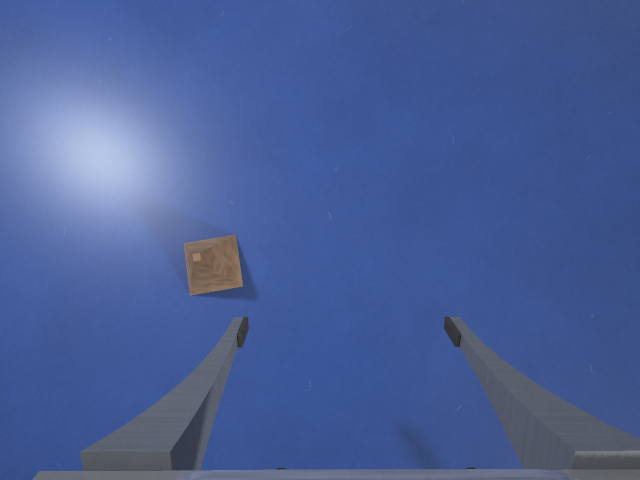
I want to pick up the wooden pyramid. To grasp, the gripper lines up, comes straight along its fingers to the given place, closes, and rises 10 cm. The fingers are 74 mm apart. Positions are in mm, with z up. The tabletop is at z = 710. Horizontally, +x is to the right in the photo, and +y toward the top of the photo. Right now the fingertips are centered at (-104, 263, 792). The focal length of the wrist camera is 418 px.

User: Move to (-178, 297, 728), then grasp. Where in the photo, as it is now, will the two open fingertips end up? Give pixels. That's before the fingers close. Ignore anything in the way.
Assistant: (134, 255) and (270, 255)

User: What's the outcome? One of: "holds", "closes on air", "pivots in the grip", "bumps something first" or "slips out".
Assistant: holds

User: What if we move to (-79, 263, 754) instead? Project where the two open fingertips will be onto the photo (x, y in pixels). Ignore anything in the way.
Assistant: (315, 320) and (473, 320)

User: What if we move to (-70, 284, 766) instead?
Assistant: (334, 274) and (499, 273)
